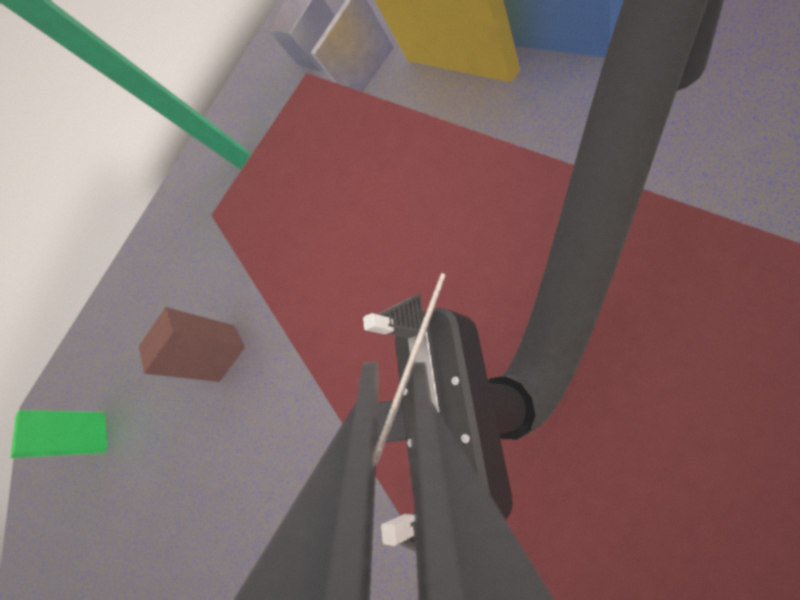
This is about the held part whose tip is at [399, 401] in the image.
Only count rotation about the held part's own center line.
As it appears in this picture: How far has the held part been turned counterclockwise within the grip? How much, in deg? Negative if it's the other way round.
-21.2
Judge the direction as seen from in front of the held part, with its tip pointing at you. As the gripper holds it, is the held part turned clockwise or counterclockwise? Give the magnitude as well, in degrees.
counterclockwise, 21.2°
